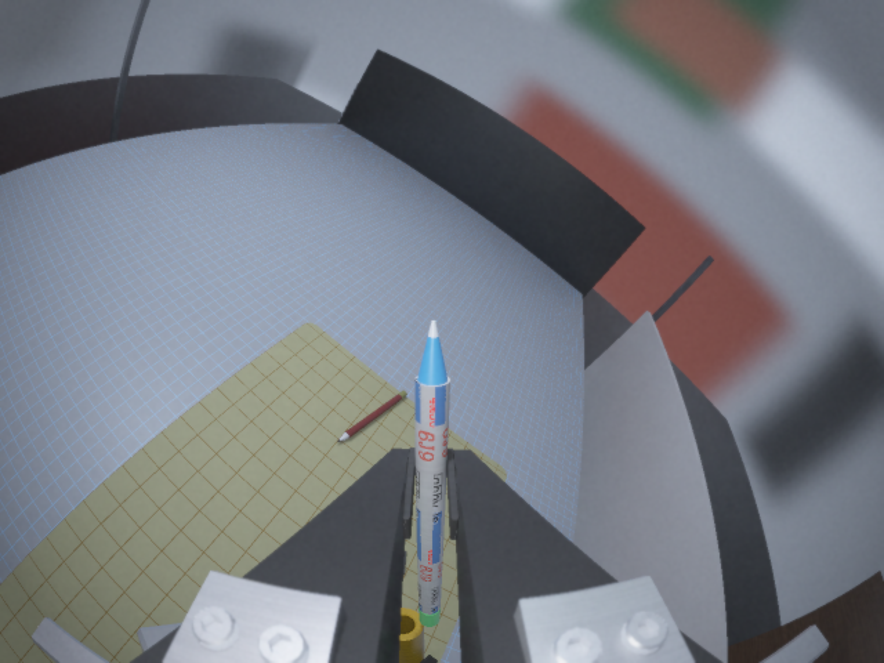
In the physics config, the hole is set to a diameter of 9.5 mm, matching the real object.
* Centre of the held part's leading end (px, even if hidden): (429, 619)
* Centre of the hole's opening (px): (403, 623)
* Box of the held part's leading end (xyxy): [421, 613, 437, 626]
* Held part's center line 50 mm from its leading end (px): (430, 544)
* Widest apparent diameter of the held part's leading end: 16 px
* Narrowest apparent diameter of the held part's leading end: 12 px
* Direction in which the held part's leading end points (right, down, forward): [-0.03, 0.96, 0.27]
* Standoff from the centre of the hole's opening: 6.3 mm
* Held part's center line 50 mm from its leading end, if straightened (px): (429, 544)
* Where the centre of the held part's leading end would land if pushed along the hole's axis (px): (429, 626)
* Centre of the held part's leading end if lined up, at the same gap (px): (402, 617)

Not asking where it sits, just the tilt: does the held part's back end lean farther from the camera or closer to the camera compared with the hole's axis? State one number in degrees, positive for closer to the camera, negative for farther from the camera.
0
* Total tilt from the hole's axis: 0°
